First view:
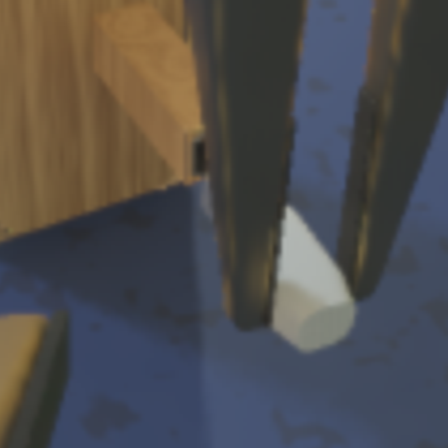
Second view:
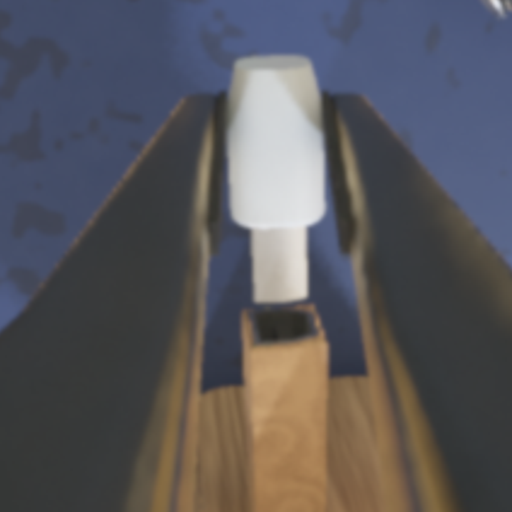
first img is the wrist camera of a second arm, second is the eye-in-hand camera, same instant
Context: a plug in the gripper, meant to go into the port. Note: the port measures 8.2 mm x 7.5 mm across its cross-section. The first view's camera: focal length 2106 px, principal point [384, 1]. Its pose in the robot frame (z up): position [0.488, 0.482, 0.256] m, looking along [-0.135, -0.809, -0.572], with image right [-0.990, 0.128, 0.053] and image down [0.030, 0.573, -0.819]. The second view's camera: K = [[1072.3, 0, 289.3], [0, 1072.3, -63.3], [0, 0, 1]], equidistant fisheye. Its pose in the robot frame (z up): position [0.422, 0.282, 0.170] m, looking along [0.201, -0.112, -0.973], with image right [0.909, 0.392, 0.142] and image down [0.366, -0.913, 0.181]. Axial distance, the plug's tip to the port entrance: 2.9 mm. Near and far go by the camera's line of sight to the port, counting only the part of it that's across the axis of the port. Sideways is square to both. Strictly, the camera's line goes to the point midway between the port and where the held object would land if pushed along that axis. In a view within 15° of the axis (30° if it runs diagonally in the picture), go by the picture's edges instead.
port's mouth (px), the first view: [215, 150]
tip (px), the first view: [221, 184]
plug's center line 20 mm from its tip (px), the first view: [281, 266]
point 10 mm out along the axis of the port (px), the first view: [244, 186]
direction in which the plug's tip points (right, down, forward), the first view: [-0.52, -0.58, 0.63]
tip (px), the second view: [280, 291]
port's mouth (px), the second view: [283, 325]
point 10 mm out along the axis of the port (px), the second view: [282, 263]
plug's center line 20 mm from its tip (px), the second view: [276, 159]
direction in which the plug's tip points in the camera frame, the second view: [0.03, 0.99, 0.10]
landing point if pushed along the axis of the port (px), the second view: [281, 308]
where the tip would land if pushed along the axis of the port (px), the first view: [213, 174]
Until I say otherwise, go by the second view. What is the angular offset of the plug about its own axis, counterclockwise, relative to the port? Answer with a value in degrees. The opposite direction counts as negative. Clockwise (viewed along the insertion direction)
-7
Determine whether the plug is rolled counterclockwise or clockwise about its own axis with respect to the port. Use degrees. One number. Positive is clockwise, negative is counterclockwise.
7
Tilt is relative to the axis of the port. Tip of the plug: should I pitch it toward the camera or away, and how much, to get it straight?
Away, 5°
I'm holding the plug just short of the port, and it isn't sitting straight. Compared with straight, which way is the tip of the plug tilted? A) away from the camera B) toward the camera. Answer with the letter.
B
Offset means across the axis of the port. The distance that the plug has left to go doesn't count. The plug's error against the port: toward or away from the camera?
Away
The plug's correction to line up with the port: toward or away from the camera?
Toward
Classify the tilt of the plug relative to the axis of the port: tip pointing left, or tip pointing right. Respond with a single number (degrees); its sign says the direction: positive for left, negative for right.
-1
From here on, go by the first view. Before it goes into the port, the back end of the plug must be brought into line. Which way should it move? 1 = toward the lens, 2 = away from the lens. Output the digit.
1
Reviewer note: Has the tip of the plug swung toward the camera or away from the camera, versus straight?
The tip has swung 5° toward the camera.
